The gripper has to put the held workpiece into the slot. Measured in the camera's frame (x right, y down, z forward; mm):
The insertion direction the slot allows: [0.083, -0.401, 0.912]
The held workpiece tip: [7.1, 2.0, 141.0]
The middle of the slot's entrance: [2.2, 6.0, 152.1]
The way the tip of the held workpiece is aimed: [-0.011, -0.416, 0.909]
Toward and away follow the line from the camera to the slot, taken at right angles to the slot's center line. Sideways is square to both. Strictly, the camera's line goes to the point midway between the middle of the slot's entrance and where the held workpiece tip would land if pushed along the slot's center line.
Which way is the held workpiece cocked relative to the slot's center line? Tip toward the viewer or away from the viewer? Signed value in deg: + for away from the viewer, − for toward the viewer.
0
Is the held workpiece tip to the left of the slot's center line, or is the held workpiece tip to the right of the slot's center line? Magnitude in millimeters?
4.8 mm right
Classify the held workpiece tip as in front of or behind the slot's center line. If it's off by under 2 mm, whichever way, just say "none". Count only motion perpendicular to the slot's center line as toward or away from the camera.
in front
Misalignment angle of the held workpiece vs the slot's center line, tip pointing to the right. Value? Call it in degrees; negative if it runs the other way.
-5
